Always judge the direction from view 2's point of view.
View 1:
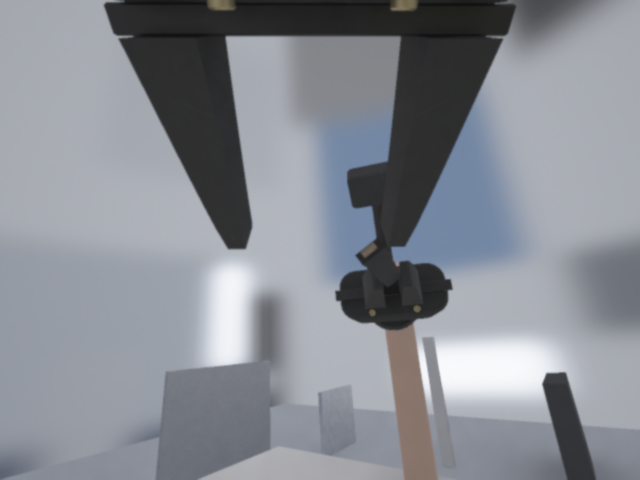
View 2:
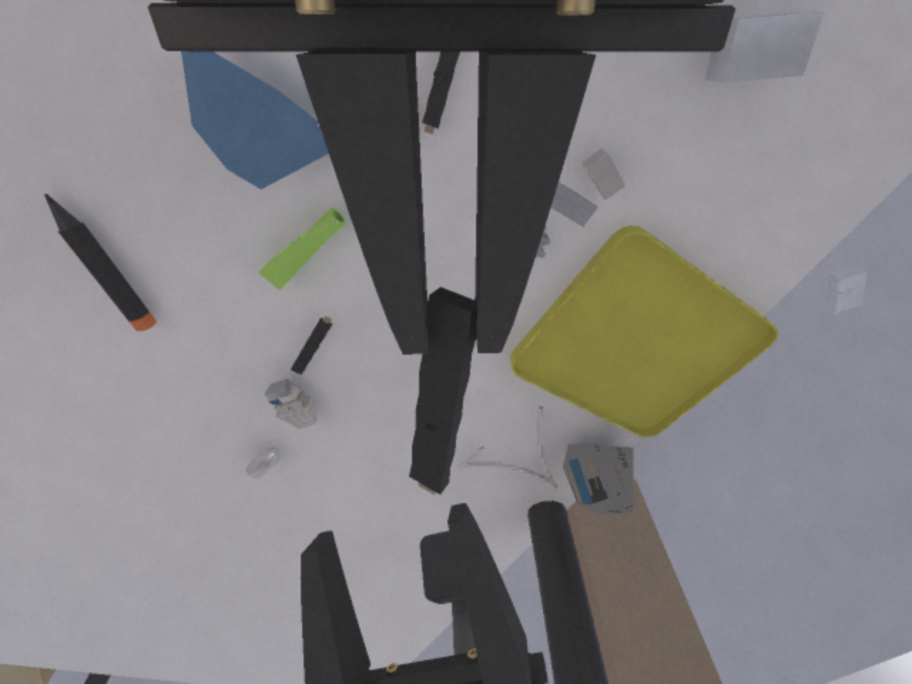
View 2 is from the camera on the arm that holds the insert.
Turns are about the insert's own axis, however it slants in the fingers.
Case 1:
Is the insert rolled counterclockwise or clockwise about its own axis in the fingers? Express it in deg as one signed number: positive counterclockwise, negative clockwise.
-30

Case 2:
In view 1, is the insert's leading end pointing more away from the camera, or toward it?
Toward

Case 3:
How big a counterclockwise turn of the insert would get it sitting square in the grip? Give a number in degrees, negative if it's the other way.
+30
